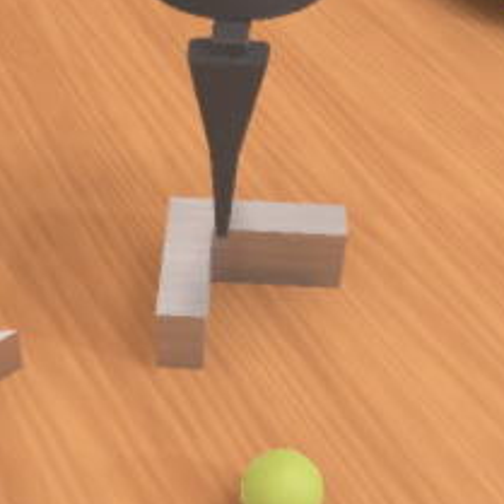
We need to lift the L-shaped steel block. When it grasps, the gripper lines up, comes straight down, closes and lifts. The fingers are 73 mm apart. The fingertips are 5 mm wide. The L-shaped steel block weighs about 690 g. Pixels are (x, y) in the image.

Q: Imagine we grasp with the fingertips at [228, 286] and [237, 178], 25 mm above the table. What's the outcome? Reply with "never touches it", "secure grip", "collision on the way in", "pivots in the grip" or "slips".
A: secure grip
